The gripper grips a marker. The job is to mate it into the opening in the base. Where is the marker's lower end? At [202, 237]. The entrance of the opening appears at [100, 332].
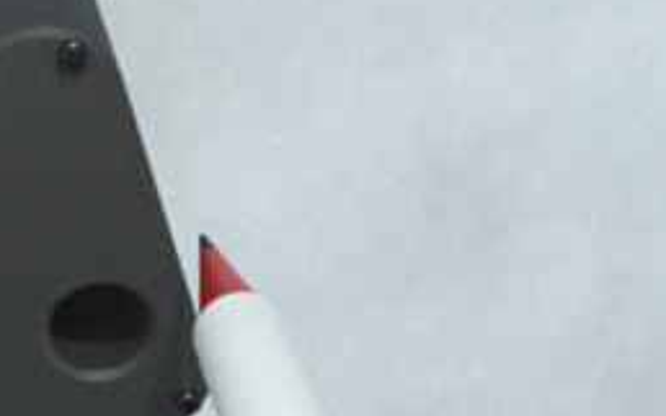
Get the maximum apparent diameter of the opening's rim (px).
104 px
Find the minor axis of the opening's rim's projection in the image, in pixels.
87 px
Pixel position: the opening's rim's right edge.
[150, 318]
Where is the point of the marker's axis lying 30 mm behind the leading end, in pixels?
[247, 356]
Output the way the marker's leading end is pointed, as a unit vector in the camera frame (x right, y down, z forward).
[-0.21, -0.65, 0.73]
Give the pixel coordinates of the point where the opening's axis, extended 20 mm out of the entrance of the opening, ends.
[116, 411]
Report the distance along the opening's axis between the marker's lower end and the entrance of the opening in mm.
6.1 mm
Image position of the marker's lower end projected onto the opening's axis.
[104, 354]
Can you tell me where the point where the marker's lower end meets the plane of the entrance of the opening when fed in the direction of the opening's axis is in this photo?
[194, 217]
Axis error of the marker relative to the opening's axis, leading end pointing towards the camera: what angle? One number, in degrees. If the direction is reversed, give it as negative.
0
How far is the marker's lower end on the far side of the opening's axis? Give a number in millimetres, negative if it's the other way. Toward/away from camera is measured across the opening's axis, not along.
-14.4
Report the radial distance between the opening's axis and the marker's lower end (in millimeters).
22.8 mm
